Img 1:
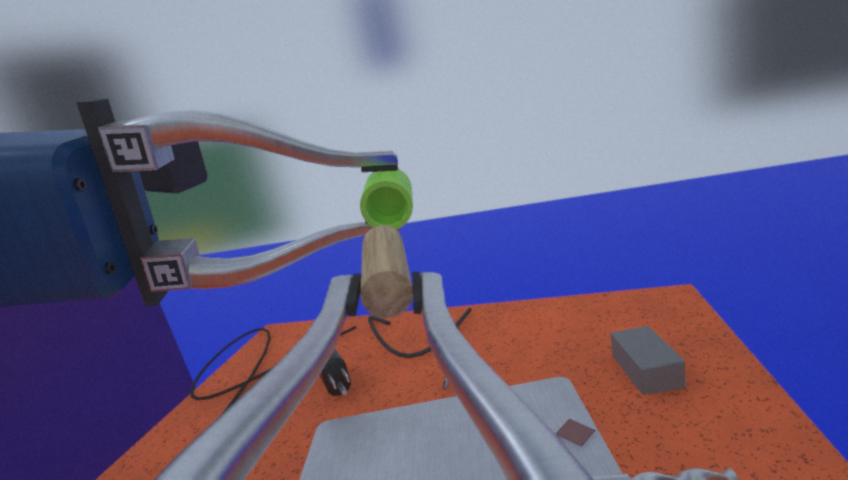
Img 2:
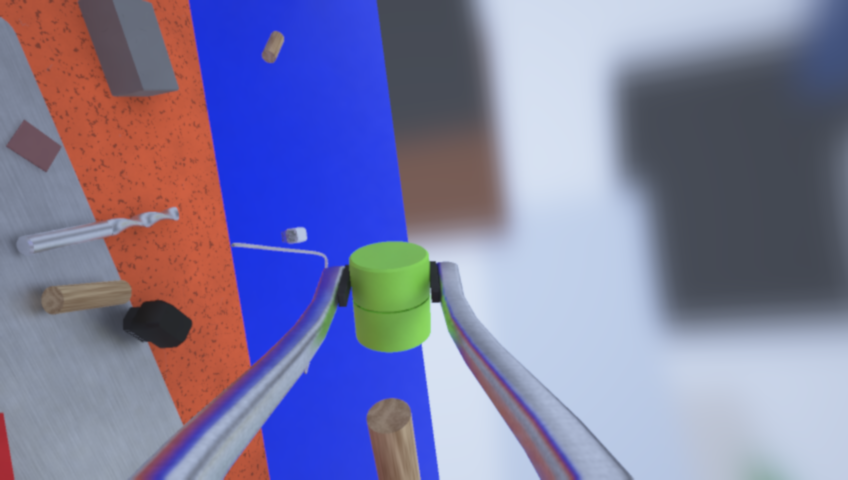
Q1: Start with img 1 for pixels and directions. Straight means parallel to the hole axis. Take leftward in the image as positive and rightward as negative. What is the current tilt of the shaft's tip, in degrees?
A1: 4.1°

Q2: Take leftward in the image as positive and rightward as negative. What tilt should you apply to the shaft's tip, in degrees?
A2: -4.1°

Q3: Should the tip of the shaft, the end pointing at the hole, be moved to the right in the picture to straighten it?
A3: Yes

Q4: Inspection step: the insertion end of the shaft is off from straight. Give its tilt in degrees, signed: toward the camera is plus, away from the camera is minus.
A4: -4.4°

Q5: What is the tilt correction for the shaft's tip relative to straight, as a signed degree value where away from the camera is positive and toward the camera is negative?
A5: -4.4°

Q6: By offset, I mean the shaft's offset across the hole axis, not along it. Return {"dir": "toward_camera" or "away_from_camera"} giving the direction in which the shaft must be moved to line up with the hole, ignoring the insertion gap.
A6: {"dir": "toward_camera"}
